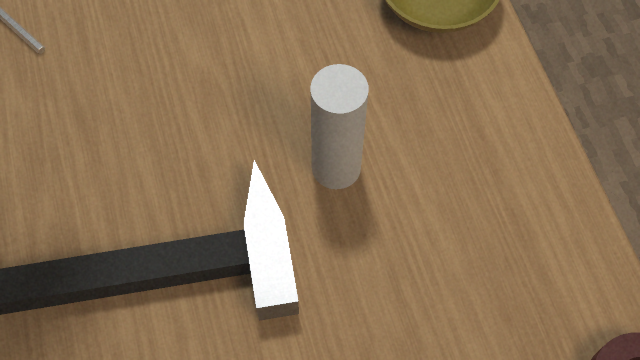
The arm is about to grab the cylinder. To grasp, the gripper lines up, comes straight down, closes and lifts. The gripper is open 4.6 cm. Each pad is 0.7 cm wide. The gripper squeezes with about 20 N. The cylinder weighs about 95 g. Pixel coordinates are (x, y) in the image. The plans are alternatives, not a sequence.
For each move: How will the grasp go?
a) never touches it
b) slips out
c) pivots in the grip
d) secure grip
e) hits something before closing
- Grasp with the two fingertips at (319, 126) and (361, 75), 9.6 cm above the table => d
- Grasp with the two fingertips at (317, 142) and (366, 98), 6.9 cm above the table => d
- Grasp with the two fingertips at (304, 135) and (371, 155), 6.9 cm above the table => b
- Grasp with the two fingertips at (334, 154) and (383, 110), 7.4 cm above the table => b
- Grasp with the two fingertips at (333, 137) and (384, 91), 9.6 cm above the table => b
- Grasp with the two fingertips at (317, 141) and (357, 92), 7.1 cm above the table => d
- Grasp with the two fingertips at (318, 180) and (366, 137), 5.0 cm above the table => e
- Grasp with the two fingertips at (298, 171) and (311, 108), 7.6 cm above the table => e
